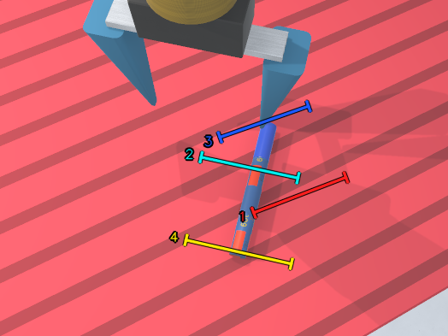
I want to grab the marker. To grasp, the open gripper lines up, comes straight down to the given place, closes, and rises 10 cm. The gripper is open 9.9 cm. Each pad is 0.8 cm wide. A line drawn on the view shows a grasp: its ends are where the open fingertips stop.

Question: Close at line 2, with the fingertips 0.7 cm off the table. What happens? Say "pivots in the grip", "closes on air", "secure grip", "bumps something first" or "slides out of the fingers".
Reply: secure grip
